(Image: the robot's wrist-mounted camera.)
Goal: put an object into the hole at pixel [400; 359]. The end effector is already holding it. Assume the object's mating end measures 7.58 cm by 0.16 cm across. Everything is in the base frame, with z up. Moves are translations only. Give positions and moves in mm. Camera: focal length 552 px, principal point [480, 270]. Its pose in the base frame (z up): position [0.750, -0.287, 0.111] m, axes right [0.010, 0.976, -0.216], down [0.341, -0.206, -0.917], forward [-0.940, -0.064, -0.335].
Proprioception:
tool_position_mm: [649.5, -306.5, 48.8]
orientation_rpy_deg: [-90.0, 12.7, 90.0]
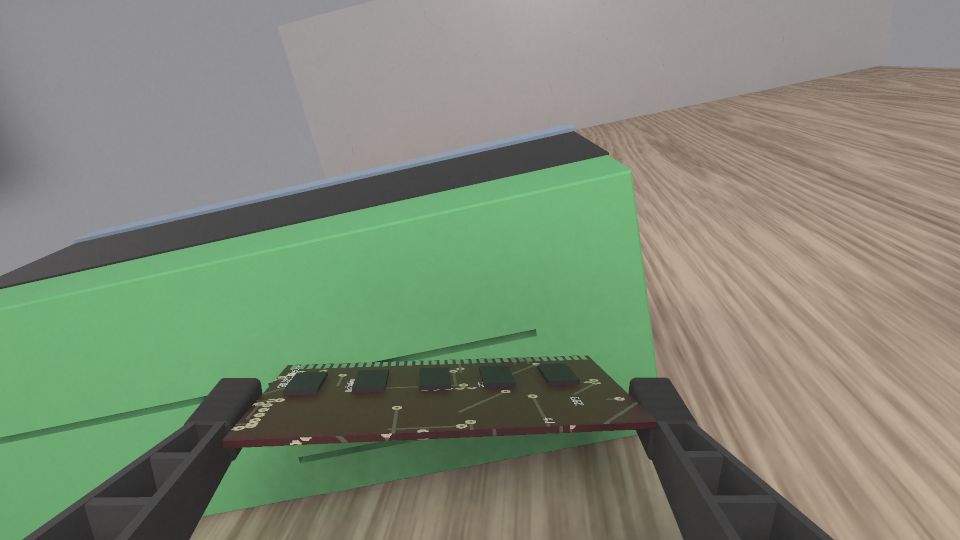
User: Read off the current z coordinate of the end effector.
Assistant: 48.8 mm
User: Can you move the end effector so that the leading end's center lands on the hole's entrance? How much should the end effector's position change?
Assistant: [-11.3, -12.9, -2.7]
